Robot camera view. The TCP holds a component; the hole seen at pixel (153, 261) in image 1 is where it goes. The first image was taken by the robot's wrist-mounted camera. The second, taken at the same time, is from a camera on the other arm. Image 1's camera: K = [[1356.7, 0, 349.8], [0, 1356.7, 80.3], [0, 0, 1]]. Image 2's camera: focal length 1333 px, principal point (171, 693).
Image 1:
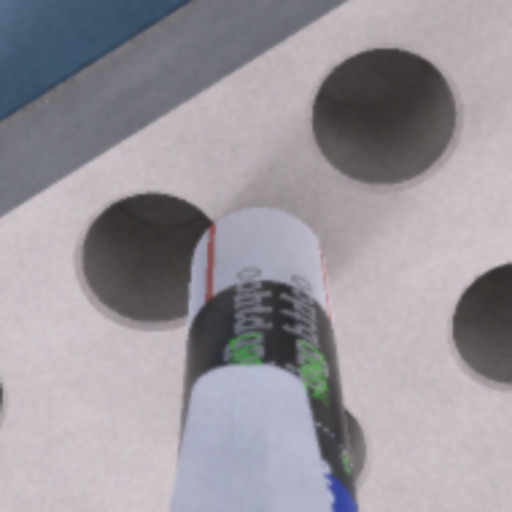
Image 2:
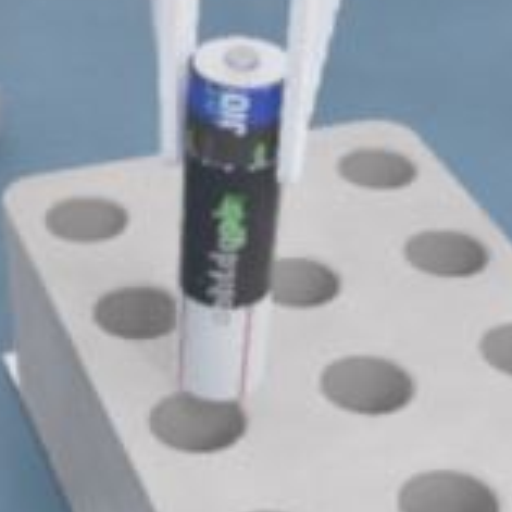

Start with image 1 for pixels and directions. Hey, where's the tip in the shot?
(258, 267)

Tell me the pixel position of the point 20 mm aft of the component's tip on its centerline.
(260, 339)

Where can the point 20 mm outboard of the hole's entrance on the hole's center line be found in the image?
(143, 332)

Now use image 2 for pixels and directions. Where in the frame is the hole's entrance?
(197, 417)

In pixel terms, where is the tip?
(217, 373)

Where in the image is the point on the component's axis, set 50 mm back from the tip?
(235, 145)

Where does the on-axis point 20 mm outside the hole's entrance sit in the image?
(202, 334)

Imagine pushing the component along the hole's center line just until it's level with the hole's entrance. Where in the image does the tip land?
(217, 374)

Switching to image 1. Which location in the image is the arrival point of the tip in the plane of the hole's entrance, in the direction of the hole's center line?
(258, 266)

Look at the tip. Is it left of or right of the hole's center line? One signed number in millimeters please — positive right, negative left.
14.5

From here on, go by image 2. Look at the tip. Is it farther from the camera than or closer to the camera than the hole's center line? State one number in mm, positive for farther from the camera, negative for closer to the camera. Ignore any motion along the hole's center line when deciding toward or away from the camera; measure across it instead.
14.0

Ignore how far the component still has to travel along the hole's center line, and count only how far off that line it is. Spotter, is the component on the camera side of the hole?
No
